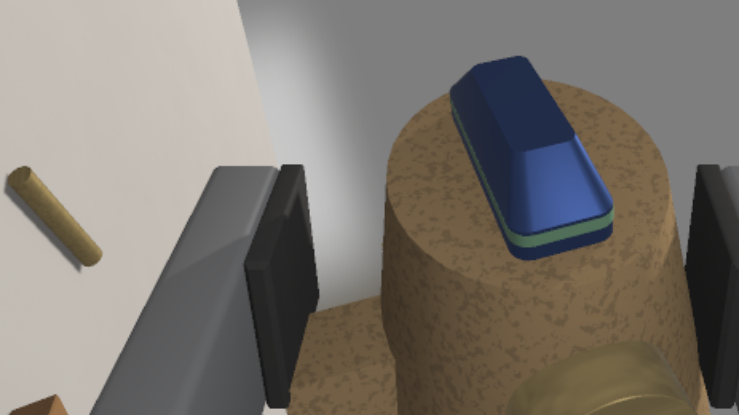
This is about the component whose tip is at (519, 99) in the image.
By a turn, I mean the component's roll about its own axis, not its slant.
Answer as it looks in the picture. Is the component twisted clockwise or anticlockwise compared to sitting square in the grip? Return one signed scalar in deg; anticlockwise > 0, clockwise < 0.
16
